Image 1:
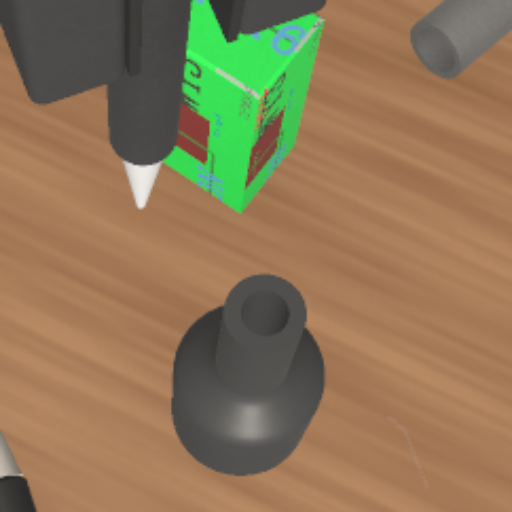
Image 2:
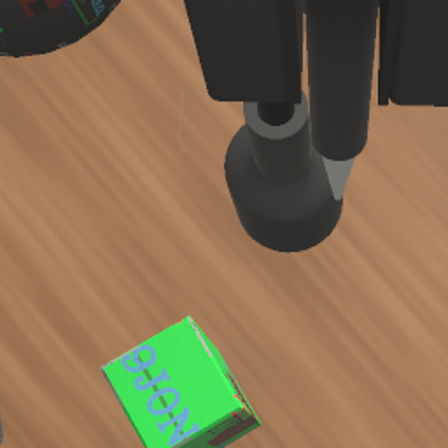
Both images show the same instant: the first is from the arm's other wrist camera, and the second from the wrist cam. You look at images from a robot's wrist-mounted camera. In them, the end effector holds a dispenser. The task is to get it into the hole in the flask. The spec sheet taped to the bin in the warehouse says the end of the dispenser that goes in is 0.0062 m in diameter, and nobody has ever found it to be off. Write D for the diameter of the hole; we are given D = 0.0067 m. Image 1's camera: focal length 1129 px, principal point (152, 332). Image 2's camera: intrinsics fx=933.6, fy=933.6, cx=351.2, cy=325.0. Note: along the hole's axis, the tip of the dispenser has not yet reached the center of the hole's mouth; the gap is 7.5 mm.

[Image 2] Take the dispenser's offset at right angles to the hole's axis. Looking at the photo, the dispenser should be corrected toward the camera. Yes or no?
No
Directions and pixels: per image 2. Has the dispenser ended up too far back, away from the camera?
No
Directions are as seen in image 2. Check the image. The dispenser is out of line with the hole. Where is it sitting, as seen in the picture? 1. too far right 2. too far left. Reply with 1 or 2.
1
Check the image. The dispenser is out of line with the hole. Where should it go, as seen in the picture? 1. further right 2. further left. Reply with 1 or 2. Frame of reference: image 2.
2
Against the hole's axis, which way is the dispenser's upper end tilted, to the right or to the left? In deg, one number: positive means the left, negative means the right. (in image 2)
0
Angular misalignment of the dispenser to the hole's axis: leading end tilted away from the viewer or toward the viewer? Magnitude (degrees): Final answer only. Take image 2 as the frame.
Toward, 4°
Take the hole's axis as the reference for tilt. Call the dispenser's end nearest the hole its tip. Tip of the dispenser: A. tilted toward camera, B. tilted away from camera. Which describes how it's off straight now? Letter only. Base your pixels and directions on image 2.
A
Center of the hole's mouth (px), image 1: (265, 313)
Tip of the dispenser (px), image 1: (140, 203)
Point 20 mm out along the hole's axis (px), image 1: (279, 259)
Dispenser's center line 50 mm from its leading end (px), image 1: (147, 13)
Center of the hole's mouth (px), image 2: (275, 108)
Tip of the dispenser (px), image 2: (338, 196)
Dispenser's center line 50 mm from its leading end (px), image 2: (341, 30)
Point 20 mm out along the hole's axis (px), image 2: (268, 56)
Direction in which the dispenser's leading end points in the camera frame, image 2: [-0.02, 0.24, 0.97]
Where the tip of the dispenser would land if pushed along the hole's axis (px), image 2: (337, 210)
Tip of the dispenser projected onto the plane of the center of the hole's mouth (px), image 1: (141, 226)
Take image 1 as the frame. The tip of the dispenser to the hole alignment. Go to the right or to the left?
Right
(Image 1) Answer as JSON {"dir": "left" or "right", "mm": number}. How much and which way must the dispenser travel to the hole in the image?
{"dir": "right", "mm": 18.4}
